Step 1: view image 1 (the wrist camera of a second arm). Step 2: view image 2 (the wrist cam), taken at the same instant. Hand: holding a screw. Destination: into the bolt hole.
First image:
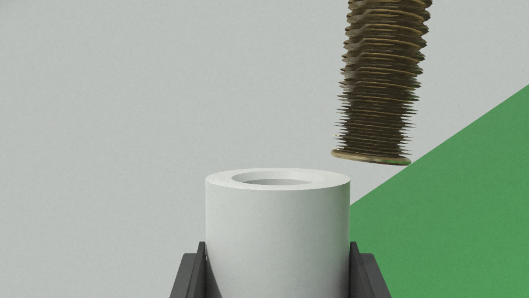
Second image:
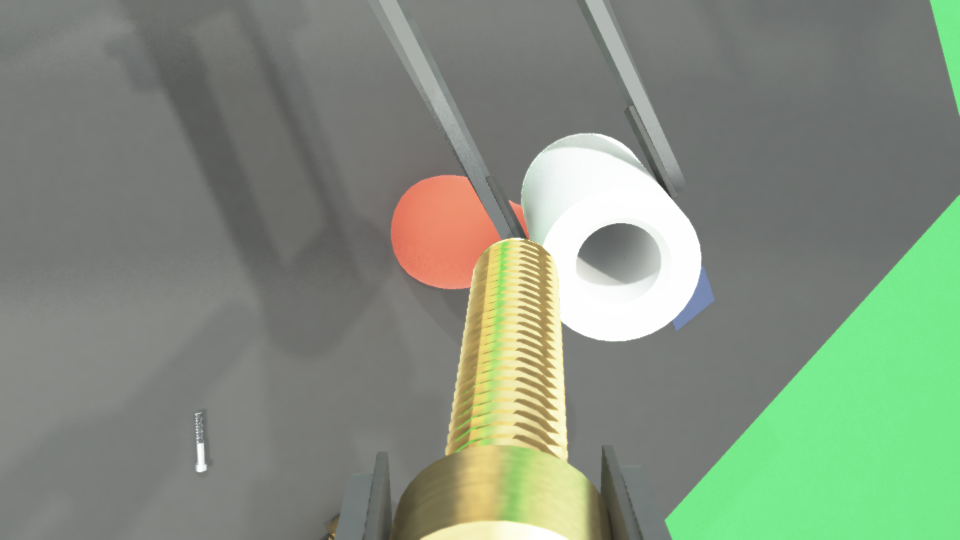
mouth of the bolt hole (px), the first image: (277, 177)
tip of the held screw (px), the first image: (369, 160)
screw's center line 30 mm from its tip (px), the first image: (385, 35)
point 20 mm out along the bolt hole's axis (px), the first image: (277, 102)
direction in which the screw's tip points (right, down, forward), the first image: [-0.11, 0.99, 0.06]
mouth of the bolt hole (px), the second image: (619, 267)
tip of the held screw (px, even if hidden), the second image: (516, 275)
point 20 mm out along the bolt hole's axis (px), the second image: (635, 298)
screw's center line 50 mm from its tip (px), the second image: (509, 394)
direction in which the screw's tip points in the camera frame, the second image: [0.06, -0.42, 0.90]
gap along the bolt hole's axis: 0.006 m
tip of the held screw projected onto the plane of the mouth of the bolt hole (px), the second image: (514, 266)
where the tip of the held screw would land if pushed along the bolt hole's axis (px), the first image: (369, 184)
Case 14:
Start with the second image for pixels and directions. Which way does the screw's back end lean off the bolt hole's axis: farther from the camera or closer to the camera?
farther
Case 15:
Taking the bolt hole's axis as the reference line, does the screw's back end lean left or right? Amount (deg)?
left, 6 degrees
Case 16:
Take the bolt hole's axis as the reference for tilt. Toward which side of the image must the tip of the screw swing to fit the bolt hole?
Left
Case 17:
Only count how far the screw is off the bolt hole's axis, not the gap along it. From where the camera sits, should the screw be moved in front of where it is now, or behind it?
behind
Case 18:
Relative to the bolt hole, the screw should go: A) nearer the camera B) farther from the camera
B
